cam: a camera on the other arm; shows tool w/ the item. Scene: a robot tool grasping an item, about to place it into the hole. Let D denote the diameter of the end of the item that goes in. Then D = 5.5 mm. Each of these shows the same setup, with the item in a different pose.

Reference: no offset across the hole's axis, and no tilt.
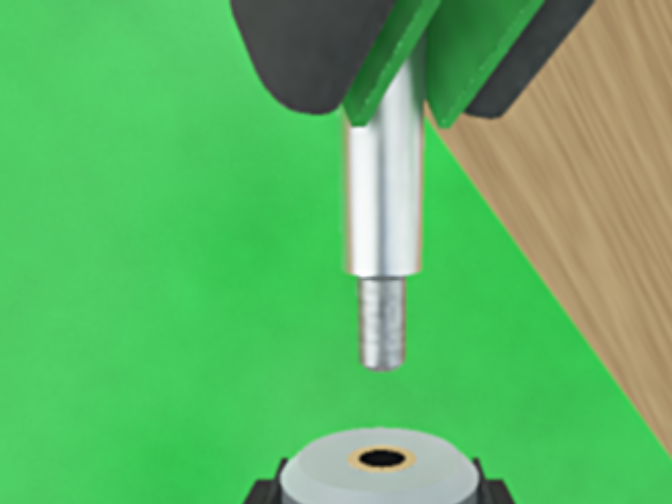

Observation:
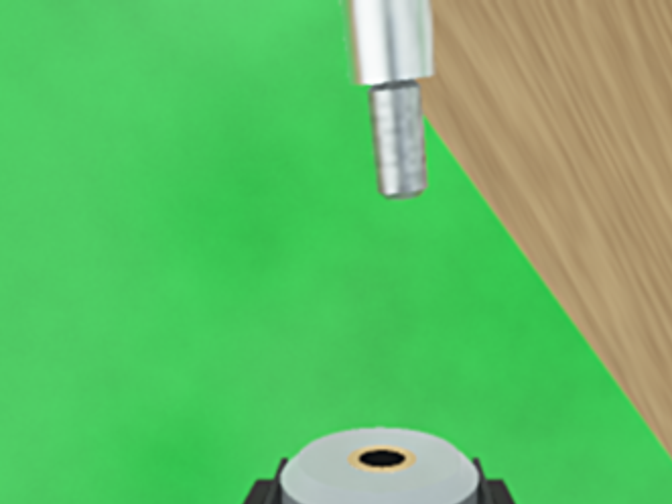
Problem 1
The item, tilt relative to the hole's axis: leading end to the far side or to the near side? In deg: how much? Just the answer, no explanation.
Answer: 4.8 degrees to the far side
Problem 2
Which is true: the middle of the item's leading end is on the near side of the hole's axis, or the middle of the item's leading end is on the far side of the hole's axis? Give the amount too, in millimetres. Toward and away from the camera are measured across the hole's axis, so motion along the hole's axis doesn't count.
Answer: 2.1 mm to the far side
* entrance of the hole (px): (381, 458)
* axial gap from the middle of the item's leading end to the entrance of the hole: 29.7 mm

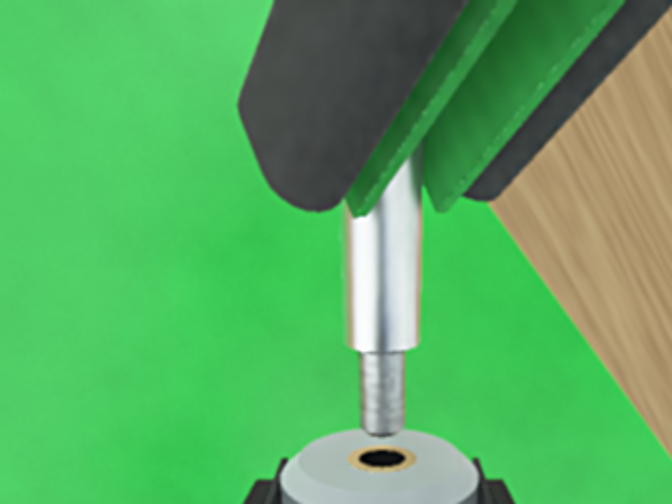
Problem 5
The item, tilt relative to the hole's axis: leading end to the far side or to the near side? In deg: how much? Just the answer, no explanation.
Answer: 0.0 degrees
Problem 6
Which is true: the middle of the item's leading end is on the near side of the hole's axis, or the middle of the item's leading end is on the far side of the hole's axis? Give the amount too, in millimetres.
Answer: 0.0 mm
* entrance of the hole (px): (381, 458)
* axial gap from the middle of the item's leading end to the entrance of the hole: 3.5 mm

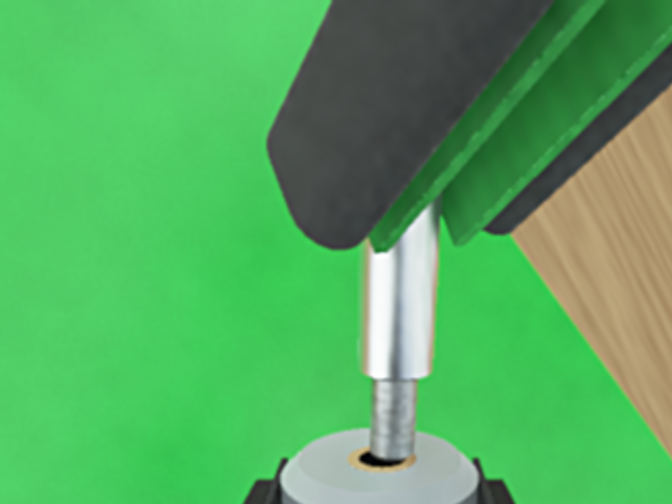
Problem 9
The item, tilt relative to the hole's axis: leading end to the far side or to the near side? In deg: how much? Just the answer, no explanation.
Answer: 1.1 degrees to the near side
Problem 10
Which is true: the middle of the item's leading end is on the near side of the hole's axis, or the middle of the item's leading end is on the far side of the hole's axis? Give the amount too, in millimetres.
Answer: 0.2 mm to the far side
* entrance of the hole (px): (381, 458)
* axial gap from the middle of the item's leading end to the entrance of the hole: 0.2 mm

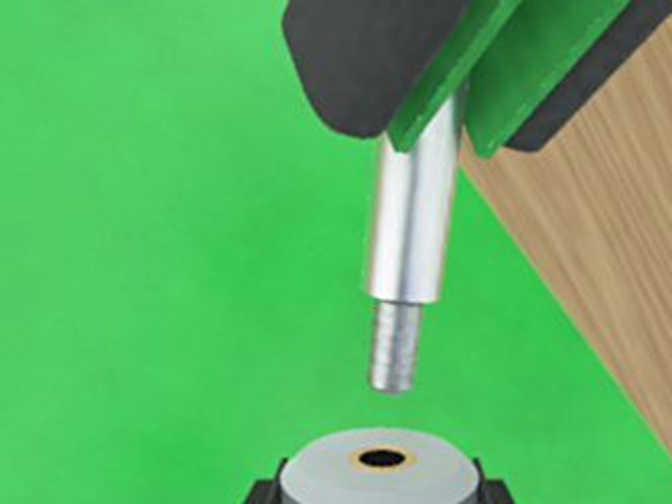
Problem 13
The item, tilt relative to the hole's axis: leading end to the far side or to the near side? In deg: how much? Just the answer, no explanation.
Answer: 0.8 degrees to the near side
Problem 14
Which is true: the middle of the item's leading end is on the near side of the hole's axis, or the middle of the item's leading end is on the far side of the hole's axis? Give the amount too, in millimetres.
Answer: 1.1 mm to the near side
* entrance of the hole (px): (381, 458)
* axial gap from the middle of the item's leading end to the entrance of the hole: 9.1 mm

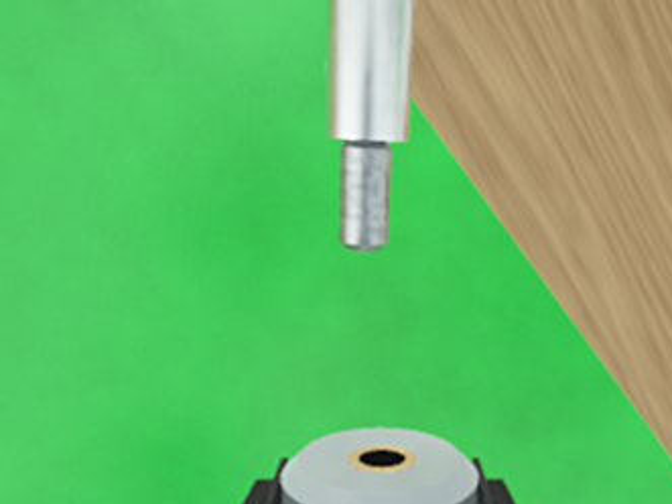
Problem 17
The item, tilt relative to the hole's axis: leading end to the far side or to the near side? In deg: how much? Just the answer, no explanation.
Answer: 0.7 degrees to the far side
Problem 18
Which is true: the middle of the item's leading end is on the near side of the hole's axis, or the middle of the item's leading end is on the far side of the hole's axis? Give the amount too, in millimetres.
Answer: 2.4 mm to the far side
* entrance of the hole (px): (381, 458)
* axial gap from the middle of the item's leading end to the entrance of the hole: 24.2 mm

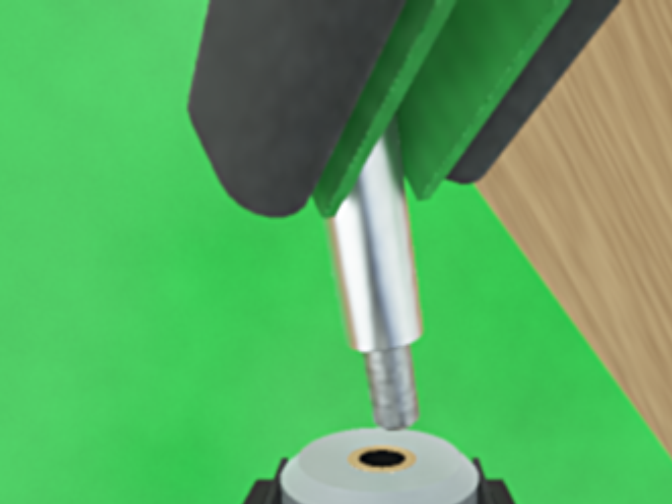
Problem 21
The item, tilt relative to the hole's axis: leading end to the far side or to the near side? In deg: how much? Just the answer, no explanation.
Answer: 6.7 degrees to the far side
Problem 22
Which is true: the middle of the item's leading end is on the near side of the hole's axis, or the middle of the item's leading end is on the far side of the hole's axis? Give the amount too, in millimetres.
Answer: 1.2 mm to the near side
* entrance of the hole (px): (381, 458)
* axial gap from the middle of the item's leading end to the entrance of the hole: 5.0 mm
